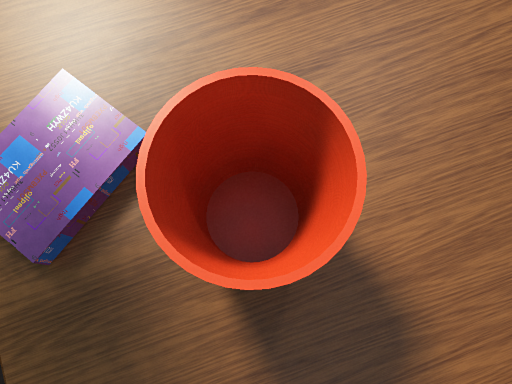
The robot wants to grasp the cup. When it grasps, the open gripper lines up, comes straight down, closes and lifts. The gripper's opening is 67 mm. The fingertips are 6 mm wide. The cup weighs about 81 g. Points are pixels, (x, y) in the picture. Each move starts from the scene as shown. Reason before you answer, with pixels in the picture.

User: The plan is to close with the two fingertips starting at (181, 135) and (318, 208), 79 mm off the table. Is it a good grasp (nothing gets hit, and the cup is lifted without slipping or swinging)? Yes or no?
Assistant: Way in: a finger hits the cup at (165, 120).
Answer: No

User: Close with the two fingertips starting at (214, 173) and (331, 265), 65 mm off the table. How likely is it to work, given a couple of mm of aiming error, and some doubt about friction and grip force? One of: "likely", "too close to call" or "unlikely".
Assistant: Way in: clear.
The fingers overlap it by 35 mm from their tips.
Width at the pads: 3 mm
Once gripped, the pads press on it about 5° from head-on.
Weight: about 81 g
Center of mass: (252, 200), 40 mm horizontally from the middle of where it's gripped
The pads can hold that.
Answer: likely
